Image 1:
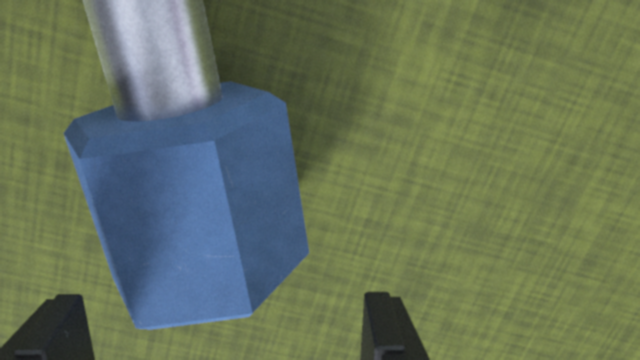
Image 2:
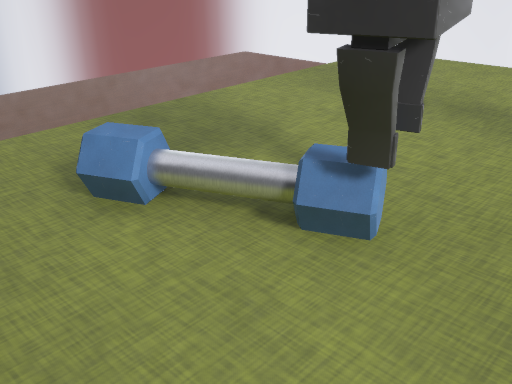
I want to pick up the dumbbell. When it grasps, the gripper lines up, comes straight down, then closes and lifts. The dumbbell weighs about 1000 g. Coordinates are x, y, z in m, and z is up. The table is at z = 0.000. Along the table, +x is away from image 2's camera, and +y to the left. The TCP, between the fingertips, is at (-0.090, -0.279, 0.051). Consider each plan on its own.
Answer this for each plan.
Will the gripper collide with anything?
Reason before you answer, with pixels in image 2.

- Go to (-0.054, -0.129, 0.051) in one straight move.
Path of the gripper's tip: (386, 144) to (135, 128)
Height above the table: 0.051 m to 0.051 m
Nothing is in the way.
Answer: No.

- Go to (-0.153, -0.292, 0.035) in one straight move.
Path of the gripper's tip: (386, 144) to (442, 221)
Height above the table: 0.051 m to 0.035 m
Nothing is in the way.
Answer: No.
